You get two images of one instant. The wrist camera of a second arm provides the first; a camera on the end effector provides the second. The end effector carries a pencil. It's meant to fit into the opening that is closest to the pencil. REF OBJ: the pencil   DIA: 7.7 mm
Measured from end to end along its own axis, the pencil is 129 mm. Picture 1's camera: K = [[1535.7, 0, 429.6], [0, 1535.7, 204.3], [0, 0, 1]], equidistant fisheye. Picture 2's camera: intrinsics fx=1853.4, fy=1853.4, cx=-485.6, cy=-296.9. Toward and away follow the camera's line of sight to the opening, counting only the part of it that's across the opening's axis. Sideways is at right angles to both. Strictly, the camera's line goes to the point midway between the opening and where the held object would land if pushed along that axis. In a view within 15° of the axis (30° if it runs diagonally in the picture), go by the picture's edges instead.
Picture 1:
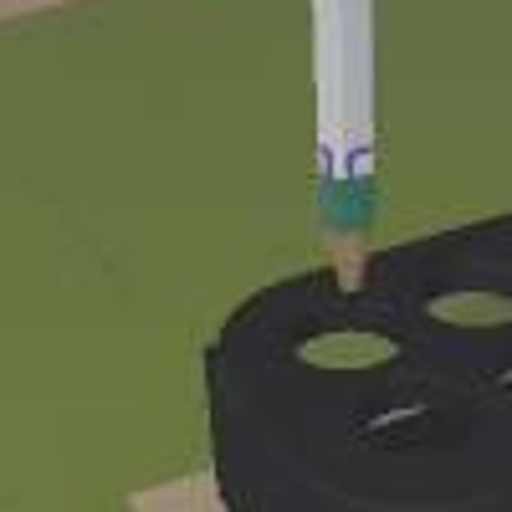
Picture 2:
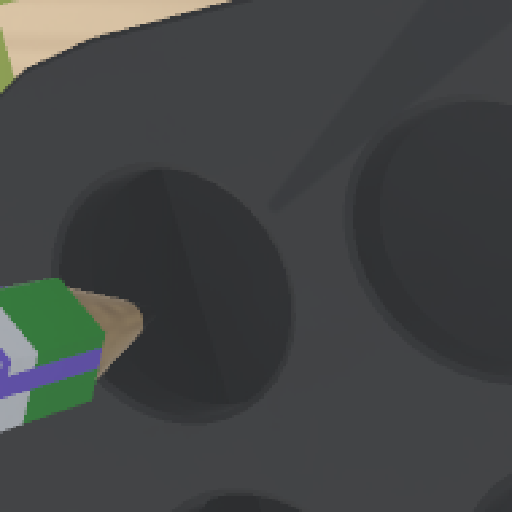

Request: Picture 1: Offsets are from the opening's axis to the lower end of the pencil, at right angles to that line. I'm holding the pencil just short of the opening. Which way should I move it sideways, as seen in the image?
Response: Left.
